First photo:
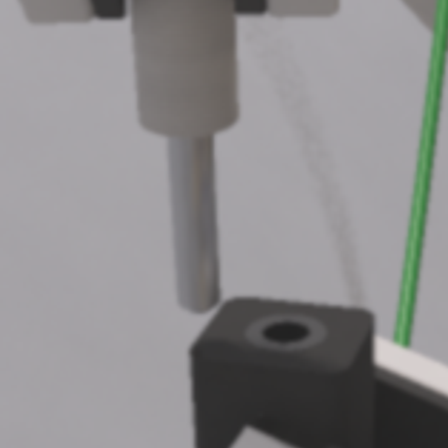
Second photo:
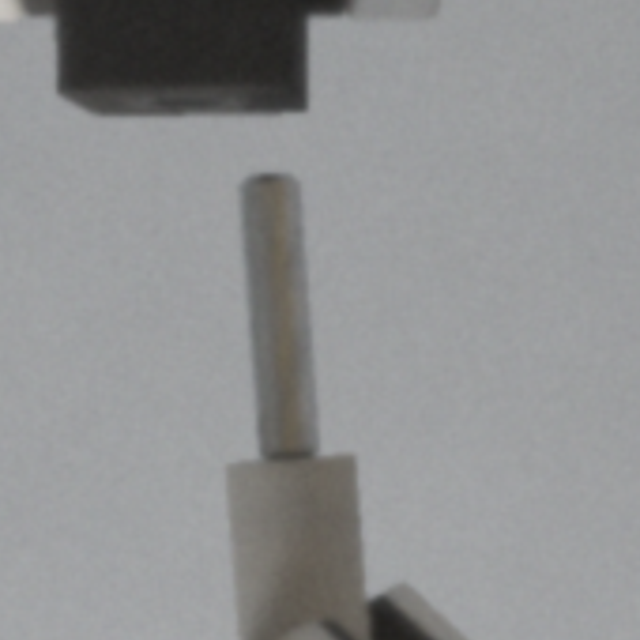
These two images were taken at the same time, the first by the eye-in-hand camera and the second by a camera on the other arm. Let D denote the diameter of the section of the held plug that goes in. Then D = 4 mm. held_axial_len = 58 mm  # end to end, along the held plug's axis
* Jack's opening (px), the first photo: (286, 332)
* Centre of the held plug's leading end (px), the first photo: (199, 306)
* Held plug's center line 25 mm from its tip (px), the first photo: (184, 35)
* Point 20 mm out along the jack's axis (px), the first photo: (281, 123)
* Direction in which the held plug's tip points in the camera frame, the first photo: [0.03, 0.81, 0.58]
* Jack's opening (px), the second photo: (187, 102)
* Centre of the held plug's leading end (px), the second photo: (268, 175)
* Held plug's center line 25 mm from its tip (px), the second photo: (298, 568)
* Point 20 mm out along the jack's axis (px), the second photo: (192, 437)
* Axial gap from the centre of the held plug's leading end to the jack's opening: 3.9 mm
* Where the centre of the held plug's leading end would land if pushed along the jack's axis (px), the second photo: (267, 112)
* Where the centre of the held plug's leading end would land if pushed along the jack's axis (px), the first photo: (201, 344)
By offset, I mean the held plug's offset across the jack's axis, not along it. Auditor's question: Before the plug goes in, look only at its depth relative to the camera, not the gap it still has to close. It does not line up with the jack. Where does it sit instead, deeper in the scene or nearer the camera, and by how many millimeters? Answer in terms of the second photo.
Deeper in the scene, 6.4 mm
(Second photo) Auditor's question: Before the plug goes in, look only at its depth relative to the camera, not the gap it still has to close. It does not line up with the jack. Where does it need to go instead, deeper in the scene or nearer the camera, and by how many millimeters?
Nearer the camera, 6.4 mm
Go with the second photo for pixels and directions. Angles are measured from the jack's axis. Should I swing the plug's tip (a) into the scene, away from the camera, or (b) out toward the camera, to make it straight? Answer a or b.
b
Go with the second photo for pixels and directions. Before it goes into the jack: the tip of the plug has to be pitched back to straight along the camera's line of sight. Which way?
Toward the lens
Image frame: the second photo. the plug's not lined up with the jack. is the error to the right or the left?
to the right
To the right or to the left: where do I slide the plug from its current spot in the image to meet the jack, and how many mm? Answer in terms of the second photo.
To the left, 4.9 mm
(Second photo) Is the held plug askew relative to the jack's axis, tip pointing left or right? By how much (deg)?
Left, 4°
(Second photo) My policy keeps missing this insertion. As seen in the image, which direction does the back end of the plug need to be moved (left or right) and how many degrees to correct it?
Left, 4 degrees
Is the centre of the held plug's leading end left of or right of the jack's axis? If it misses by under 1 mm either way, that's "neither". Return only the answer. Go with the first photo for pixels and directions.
Left
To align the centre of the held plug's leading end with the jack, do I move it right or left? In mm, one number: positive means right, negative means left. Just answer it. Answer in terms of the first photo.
+7.9
